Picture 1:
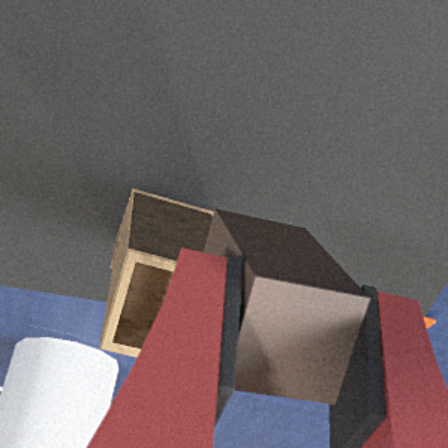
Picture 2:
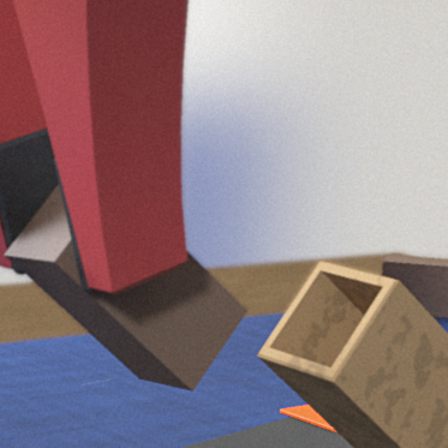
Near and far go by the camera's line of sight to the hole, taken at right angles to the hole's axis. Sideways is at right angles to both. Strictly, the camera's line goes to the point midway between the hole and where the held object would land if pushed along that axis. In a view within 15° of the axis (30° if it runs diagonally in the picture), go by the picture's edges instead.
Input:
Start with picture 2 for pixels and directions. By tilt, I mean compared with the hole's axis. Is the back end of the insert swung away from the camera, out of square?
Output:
Yes
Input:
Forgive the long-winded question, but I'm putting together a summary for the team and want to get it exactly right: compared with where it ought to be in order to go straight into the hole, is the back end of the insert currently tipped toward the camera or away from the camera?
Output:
Away
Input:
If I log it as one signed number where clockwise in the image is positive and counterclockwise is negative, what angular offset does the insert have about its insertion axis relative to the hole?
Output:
-3.0°
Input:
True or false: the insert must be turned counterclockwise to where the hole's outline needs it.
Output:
False
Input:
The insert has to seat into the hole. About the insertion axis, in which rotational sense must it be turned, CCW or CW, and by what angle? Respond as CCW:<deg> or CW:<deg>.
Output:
CW:3.0
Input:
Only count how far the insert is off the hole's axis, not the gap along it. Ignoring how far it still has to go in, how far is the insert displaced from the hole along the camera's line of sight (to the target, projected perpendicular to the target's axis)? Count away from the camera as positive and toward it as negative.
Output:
+4 mm
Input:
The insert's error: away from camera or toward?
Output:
Away from the camera.
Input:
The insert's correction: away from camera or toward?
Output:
Toward the camera.
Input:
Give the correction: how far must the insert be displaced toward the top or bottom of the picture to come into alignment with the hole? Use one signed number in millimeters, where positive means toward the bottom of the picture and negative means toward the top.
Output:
-17 mm
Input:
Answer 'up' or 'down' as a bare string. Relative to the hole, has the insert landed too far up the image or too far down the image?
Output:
down
